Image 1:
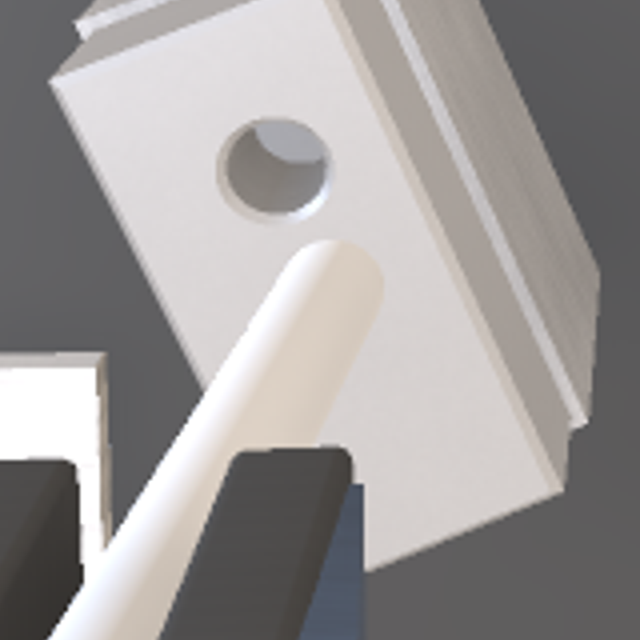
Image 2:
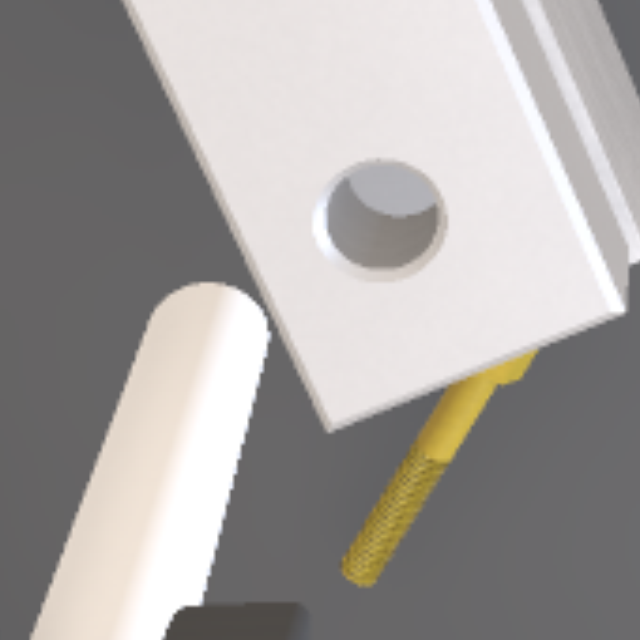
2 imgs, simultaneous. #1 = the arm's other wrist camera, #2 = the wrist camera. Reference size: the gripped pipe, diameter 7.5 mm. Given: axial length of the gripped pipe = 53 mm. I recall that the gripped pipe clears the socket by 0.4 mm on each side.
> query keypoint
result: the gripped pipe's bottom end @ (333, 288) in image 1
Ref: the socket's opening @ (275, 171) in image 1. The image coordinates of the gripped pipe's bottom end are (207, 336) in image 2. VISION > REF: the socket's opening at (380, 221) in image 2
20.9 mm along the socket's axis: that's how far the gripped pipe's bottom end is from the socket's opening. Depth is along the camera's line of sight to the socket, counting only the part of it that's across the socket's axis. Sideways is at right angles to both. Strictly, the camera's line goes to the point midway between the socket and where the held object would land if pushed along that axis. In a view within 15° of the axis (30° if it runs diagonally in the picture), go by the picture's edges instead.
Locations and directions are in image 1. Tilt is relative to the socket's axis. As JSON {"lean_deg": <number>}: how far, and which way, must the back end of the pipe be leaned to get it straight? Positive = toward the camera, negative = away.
{"lean_deg": -2}

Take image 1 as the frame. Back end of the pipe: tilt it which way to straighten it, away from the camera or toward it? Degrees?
Away from the camera, 2°

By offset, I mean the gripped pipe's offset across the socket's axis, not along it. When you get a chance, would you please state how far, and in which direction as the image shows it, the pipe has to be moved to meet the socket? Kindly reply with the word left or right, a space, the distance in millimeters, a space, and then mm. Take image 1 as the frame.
left 8 mm

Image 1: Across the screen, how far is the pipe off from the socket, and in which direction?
8 mm to the right
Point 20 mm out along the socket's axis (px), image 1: (220, 280)
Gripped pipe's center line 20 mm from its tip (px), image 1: (261, 415)
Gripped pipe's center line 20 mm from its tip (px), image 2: (154, 507)
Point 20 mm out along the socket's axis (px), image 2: (341, 334)
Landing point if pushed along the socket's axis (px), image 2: (266, 216)
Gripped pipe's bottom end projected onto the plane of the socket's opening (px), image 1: (375, 175)
